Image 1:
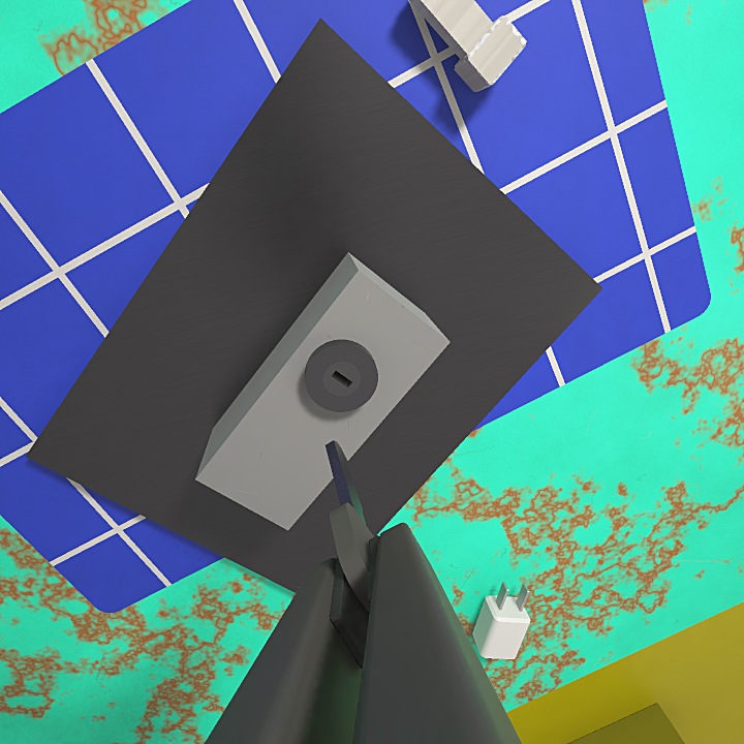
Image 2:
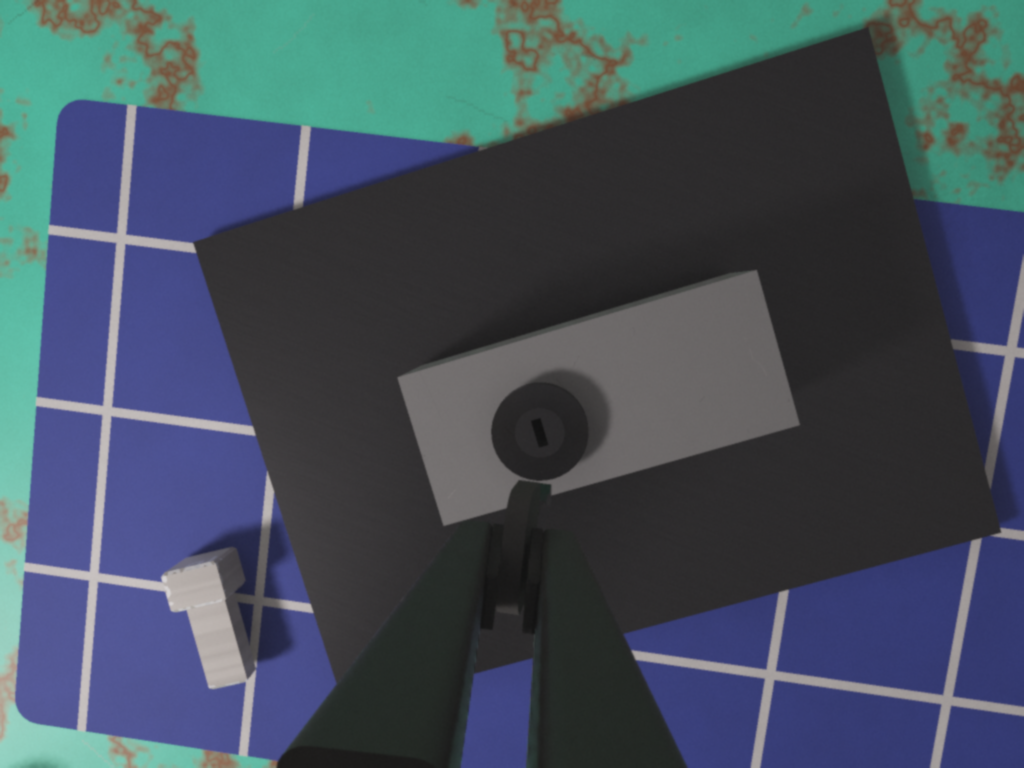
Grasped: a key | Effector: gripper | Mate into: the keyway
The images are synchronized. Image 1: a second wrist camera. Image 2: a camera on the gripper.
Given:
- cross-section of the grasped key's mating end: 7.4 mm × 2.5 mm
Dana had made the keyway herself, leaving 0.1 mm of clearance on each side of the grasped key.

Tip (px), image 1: (335, 447)
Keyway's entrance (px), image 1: (341, 379)
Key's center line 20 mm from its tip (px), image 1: (348, 492)
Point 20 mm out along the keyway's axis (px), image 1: (346, 402)
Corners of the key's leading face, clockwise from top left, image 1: (328, 446), (337, 441), (341, 448), (333, 453)
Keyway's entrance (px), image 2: (539, 432)
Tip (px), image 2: (545, 497)
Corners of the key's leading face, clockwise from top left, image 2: (540, 491), (551, 493), (550, 503), (538, 501)
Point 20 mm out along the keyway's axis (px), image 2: (537, 444)
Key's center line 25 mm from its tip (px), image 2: (532, 521)
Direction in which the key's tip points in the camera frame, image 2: [0.13, -0.06, 0.99]
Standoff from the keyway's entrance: 53.2 mm
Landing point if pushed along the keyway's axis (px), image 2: (550, 454)
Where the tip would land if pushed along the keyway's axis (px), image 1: (325, 371)
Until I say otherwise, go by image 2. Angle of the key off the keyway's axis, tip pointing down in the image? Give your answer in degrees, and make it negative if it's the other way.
2
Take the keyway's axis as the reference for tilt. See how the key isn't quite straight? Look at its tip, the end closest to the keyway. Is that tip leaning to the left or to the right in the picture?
Right
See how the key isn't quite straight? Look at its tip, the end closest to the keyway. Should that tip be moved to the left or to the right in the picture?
Left
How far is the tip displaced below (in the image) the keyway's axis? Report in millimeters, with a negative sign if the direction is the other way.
5.8
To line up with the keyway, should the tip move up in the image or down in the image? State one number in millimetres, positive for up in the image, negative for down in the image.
5.8
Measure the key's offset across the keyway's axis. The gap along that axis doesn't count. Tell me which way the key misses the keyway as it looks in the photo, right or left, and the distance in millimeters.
Right, 2.9 millimeters
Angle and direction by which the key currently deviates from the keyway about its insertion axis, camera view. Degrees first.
23° clockwise
